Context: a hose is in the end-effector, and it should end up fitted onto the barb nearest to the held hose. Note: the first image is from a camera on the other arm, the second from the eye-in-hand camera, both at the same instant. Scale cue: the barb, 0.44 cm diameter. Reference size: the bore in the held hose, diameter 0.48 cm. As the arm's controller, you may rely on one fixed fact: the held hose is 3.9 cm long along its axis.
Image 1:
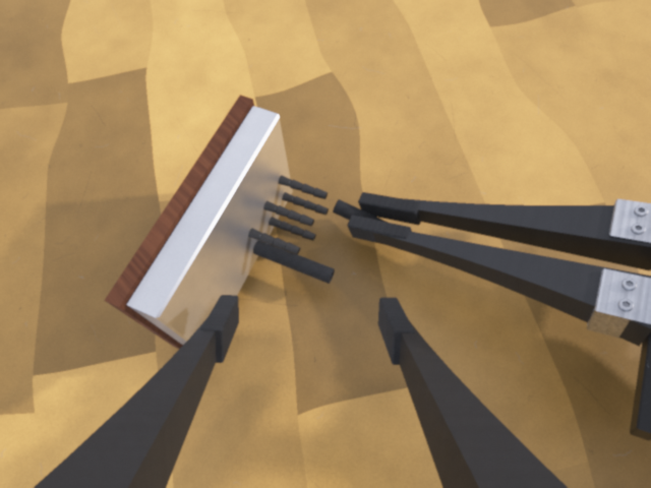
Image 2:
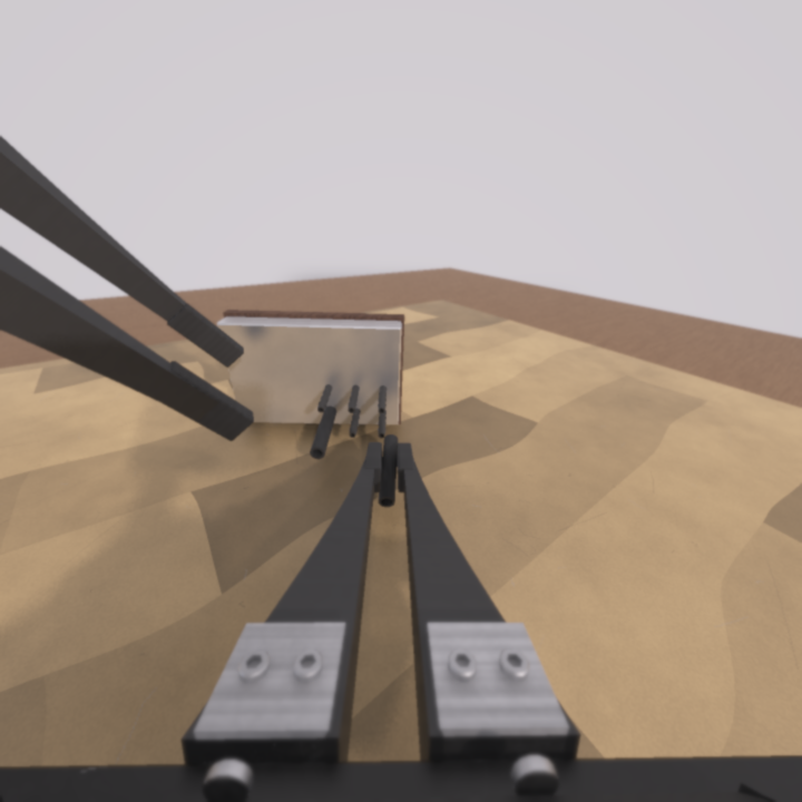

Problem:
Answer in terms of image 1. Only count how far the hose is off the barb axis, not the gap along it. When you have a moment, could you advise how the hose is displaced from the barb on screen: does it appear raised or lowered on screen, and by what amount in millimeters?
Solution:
Raised, 4 mm
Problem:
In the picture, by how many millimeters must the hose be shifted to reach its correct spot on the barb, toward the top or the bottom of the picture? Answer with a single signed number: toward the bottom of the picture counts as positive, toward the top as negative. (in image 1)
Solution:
+4 mm
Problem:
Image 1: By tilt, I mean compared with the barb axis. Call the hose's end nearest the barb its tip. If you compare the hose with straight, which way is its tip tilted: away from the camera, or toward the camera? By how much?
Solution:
Toward the camera, 5 degrees
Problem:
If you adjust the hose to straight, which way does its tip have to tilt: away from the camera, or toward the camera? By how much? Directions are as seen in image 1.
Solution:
Away from the camera, 5 degrees
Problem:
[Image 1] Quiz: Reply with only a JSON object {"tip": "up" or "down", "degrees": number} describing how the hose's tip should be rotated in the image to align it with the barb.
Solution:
{"tip": "down", "degrees": 5}
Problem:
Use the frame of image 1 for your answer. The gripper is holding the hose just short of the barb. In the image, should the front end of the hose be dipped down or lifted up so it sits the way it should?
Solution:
down
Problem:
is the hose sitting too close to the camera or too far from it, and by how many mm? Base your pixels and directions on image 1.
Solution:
too far from the camera, 3 mm
